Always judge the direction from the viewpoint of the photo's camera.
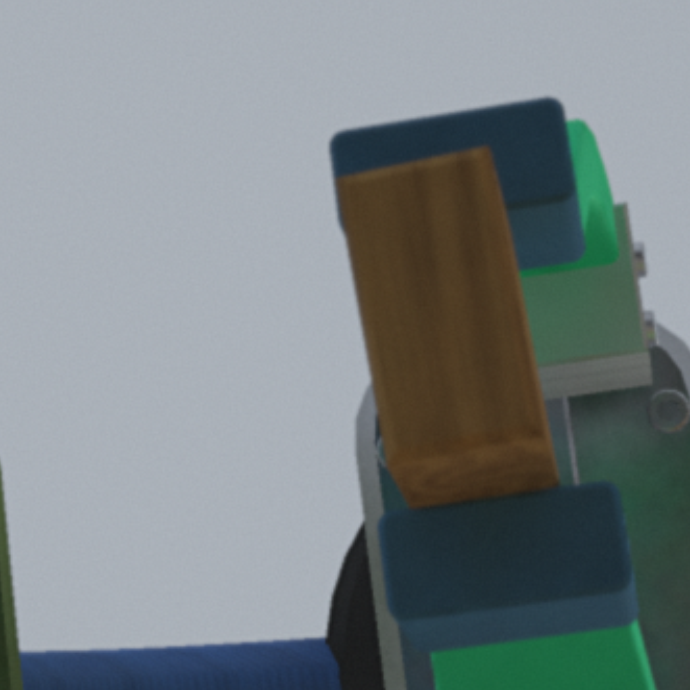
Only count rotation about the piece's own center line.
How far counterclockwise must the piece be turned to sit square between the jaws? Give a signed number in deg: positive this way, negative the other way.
-3

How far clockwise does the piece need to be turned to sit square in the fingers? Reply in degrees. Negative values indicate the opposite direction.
3
